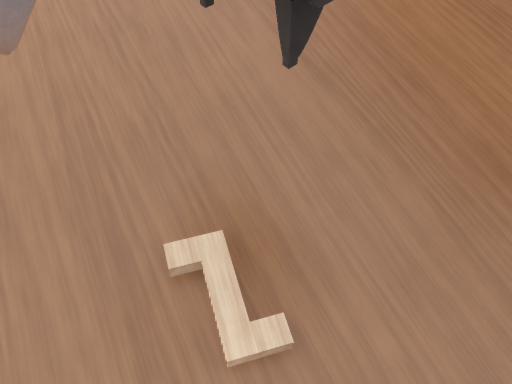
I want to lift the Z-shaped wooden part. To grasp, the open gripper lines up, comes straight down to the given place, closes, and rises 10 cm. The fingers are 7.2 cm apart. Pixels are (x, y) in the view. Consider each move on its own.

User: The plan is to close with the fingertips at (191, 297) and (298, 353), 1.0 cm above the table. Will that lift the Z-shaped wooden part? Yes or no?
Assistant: No

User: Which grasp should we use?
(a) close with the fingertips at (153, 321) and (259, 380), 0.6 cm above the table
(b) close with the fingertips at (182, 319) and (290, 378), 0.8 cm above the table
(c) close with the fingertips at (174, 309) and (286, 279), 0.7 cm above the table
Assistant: (c)

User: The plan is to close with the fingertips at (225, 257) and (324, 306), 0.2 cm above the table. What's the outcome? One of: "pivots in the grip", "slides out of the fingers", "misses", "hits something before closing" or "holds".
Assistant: hits something before closing

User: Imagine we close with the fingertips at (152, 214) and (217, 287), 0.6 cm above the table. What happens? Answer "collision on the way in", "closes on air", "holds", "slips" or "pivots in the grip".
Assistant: collision on the way in
